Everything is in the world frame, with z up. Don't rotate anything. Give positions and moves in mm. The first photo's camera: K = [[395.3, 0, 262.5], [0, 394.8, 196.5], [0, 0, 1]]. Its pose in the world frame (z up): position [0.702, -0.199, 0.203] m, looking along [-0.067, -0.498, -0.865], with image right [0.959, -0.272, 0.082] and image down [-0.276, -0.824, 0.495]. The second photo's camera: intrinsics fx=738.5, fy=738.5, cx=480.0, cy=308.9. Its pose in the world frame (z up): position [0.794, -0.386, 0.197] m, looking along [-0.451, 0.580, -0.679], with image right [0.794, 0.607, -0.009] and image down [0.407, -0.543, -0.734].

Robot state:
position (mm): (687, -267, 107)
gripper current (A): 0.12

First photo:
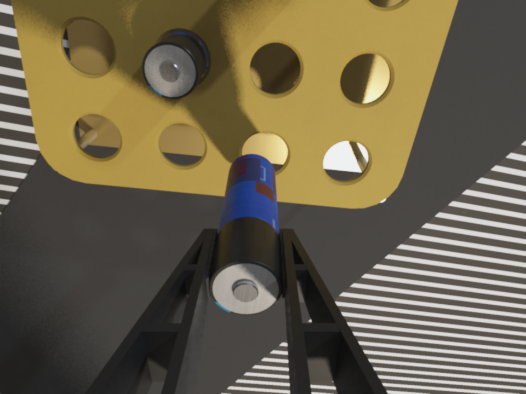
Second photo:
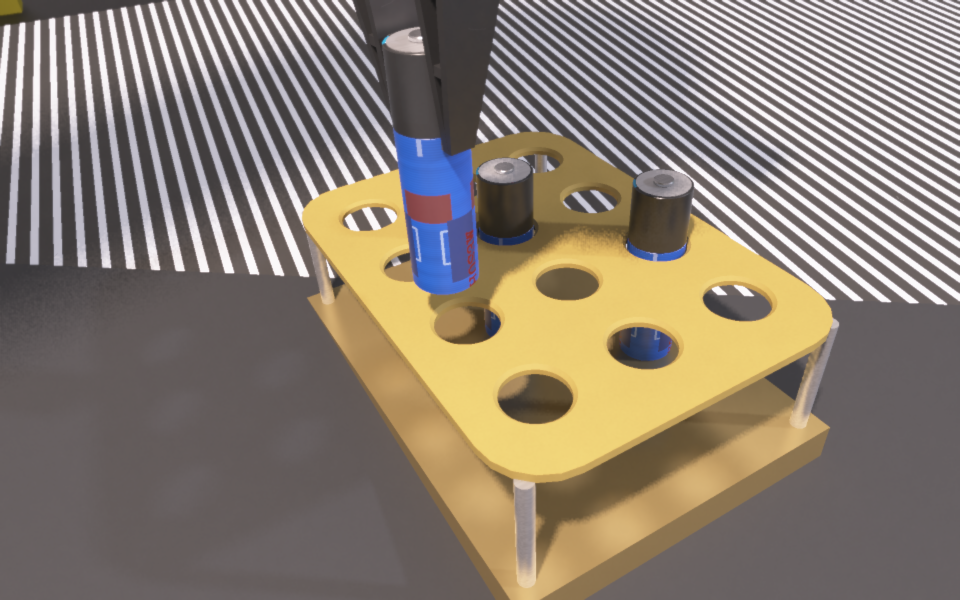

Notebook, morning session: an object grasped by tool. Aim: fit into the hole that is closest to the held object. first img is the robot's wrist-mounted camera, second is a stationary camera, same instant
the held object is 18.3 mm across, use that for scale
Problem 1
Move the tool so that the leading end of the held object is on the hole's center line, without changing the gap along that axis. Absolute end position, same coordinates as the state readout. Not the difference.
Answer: (693, -266, 107)
